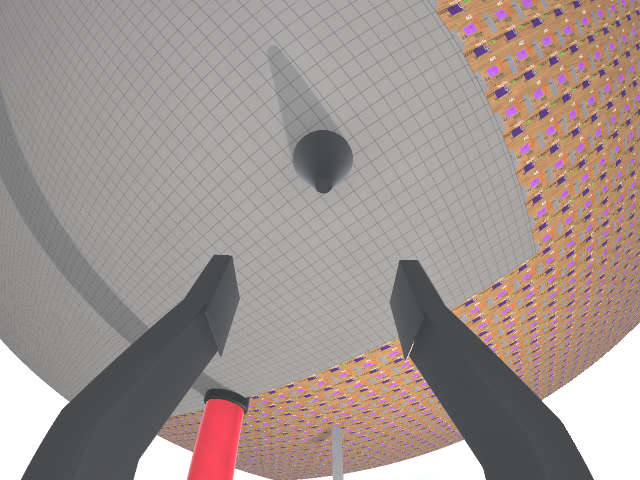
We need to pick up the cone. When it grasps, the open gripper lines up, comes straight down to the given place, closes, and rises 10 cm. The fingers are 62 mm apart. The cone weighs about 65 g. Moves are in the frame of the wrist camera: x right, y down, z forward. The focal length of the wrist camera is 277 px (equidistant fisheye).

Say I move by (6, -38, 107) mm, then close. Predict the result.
The fingers miss it, and close on air.

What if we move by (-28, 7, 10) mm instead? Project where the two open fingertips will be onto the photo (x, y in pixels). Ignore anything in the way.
(186, 289) and (323, 297)

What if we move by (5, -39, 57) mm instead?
(274, 199) and (377, 203)

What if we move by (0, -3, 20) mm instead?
(249, 266) and (382, 269)

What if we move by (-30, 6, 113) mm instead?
(242, 266) and (319, 269)

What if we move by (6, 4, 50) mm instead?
(273, 273) and (381, 276)

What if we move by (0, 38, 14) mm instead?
(249, 354) and (382, 357)

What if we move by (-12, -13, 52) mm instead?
(242, 243) and (350, 246)

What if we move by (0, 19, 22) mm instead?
(251, 311) and (380, 315)
